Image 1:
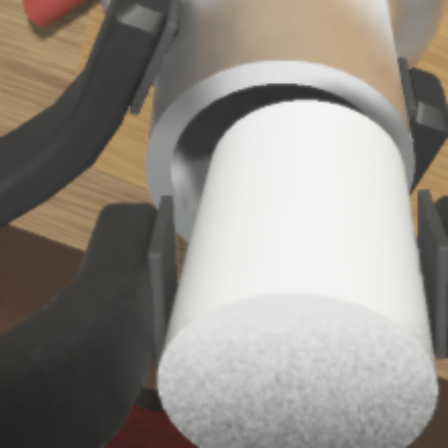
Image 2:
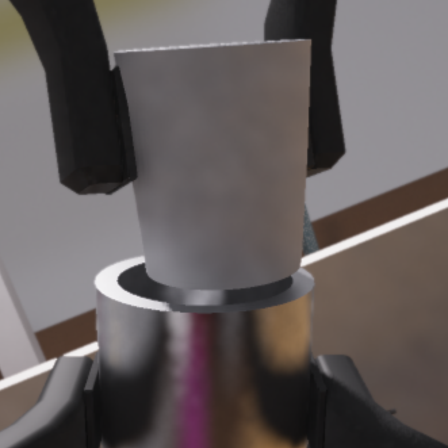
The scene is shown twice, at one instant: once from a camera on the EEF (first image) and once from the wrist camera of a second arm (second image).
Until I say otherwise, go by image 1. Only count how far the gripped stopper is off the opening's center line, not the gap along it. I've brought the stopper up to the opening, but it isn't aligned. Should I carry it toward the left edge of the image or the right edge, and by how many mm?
The left edge, 3.2 mm

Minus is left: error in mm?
3.2 mm

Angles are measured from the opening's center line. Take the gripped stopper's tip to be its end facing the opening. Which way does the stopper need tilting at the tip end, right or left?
Left

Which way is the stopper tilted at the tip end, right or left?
Right

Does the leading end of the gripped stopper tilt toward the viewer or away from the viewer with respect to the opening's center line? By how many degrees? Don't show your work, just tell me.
0°
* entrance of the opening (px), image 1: [280, 171]
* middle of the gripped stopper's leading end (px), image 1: [307, 179]
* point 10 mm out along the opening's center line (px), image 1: [281, 228]
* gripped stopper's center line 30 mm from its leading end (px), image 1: [297, 378]
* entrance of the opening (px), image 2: [204, 277]
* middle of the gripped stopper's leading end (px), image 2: [223, 264]
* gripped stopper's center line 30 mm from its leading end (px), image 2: [212, 57]
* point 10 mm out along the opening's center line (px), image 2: [205, 211]
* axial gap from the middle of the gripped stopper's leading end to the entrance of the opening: 1.6 mm
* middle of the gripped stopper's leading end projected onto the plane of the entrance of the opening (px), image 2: [223, 275]
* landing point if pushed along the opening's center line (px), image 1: [306, 170]

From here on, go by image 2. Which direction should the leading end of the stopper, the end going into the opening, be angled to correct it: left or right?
left

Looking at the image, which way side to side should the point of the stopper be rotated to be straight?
Left

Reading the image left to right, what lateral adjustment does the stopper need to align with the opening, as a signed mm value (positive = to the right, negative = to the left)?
-2.8 mm

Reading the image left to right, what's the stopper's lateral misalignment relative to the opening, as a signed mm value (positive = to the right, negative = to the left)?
+2.8 mm
